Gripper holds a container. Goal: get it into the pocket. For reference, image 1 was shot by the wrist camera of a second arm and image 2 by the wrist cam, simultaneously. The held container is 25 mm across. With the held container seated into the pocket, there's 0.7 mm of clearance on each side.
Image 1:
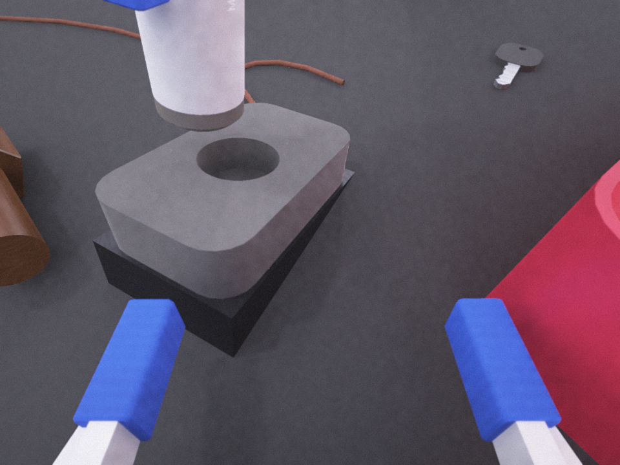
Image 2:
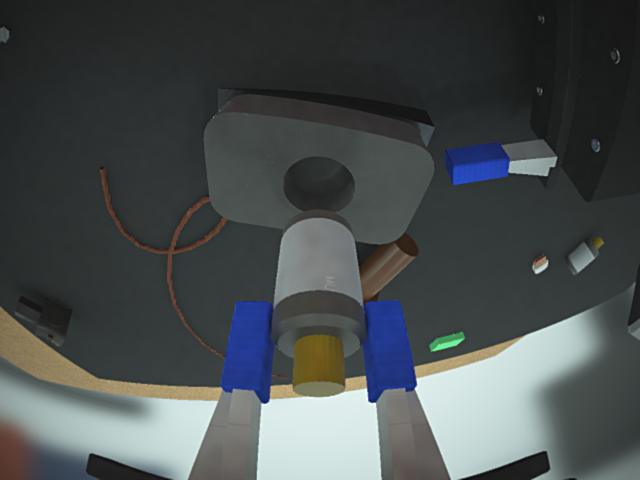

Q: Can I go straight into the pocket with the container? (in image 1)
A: No. Tilt the container's back end 7 degrees away from the camera, pivoting on its leading end. Shift the container 9.8 mm right and 5.6 mm toward the camera. Then guide it straight in.
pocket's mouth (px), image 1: (238, 157)
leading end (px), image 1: (202, 112)
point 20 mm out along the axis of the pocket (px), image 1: (235, 95)
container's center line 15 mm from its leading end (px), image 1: (196, 60)
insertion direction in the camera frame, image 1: [-0.09, 0.73, 0.68]
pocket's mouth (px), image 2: (318, 187)
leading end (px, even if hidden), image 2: (317, 234)
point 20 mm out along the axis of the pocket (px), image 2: (314, 226)
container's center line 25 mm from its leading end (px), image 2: (318, 290)
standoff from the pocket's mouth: 12.7 mm
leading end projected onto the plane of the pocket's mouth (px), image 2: (320, 211)
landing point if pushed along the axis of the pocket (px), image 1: (207, 149)
